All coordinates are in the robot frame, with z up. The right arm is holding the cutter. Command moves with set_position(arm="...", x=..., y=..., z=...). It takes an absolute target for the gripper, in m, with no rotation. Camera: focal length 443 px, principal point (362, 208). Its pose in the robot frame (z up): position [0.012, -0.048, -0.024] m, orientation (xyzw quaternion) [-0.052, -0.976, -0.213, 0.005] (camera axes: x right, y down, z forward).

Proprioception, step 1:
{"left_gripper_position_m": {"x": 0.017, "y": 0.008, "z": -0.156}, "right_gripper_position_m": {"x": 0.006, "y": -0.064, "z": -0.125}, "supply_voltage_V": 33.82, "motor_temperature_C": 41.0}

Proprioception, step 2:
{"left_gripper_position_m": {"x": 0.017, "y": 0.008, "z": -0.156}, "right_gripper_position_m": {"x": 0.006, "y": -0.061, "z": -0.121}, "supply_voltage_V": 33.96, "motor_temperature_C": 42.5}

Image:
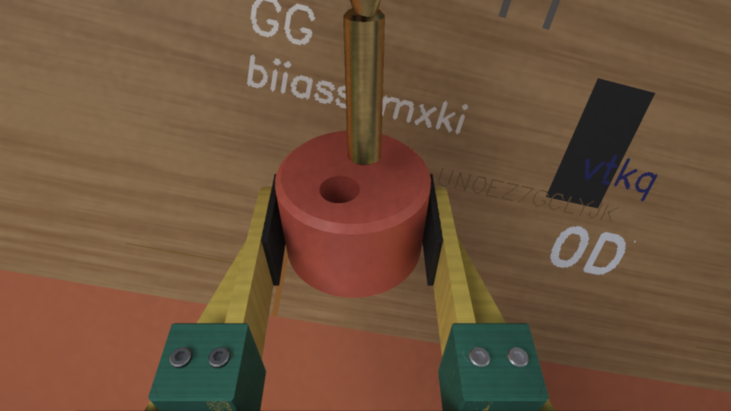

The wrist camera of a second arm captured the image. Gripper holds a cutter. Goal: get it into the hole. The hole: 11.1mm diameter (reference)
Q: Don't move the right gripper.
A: set_position(arm="right", x=0.006, y=-0.061, z=-0.121)
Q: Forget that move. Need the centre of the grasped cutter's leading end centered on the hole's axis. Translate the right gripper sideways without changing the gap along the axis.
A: set_position(arm="right", x=0.013, y=-0.062, z=-0.121)
